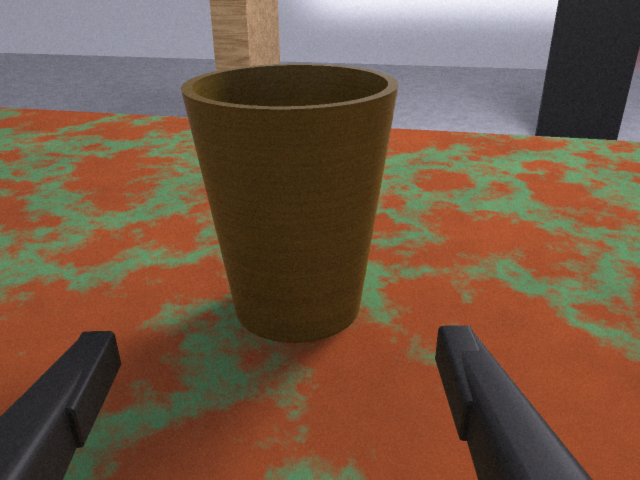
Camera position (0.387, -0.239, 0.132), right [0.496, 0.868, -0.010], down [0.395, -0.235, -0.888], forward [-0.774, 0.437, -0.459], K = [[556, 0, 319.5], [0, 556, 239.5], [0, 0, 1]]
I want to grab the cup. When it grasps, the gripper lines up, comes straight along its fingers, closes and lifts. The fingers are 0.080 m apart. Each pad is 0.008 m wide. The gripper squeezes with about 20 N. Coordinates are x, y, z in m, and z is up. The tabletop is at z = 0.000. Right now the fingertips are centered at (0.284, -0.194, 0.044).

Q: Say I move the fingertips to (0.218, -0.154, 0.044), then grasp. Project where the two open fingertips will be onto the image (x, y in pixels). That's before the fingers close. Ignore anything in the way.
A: (188, 219) and (401, 216)

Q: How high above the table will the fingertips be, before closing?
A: 0.044 m

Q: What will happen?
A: It's held firmly, and lifts cleanly.

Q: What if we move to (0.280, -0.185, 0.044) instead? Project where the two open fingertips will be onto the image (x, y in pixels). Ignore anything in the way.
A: (148, 330) and (451, 325)

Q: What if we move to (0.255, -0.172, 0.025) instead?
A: (178, 324) and (423, 320)
